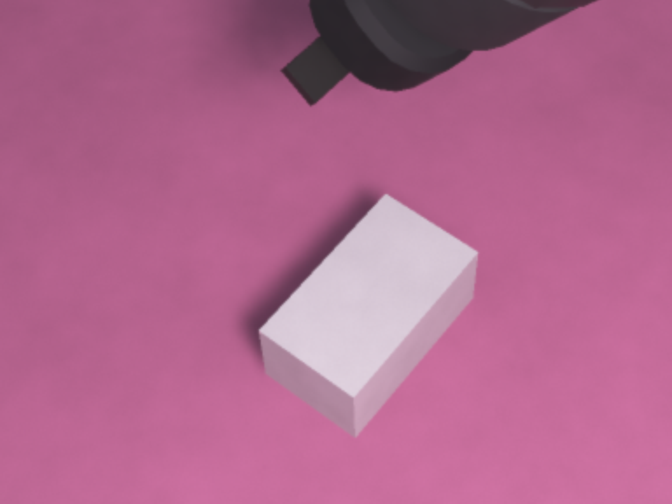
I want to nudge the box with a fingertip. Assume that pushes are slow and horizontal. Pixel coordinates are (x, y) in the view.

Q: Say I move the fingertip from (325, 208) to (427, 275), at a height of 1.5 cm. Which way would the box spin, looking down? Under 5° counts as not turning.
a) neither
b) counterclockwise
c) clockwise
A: c
